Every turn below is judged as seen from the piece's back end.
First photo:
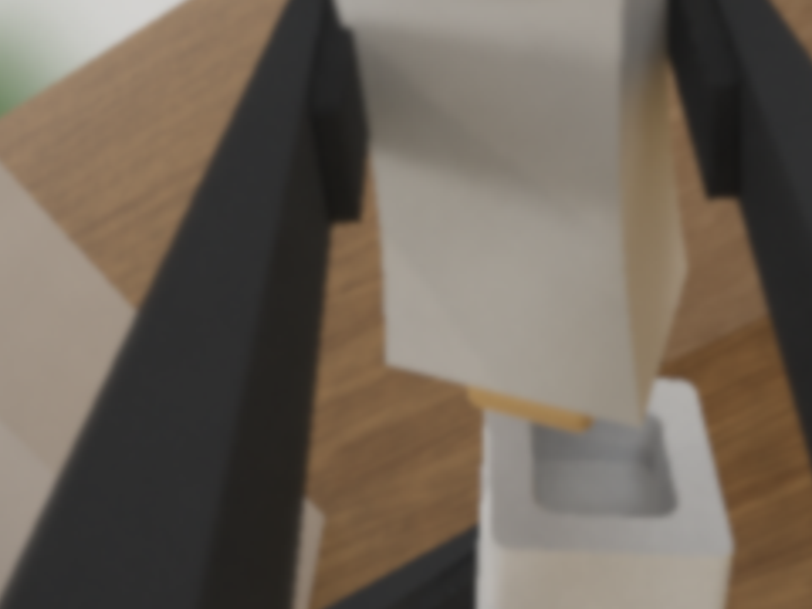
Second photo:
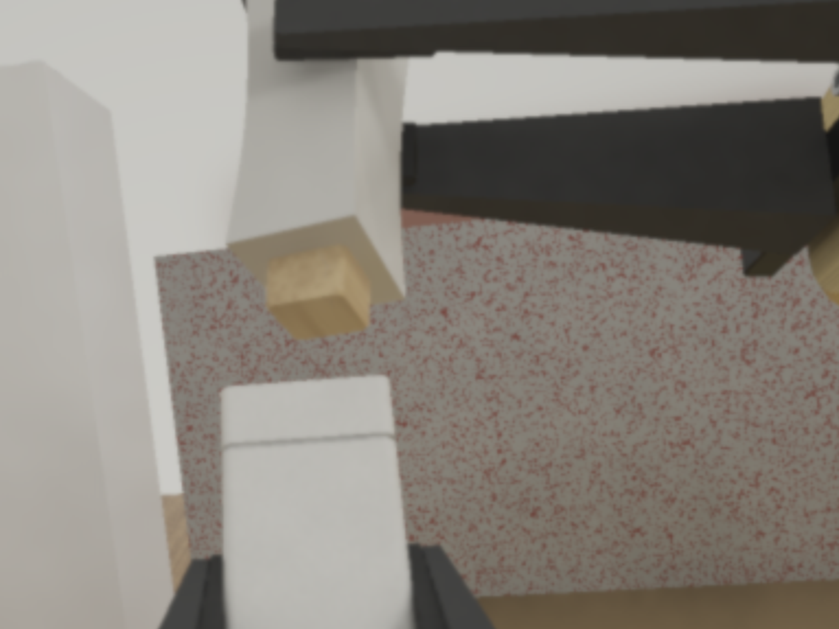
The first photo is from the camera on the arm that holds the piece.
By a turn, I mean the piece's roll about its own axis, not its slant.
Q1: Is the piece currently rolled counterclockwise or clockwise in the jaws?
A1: clockwise
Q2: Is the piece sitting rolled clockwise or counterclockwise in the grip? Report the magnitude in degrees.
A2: clockwise, 21°
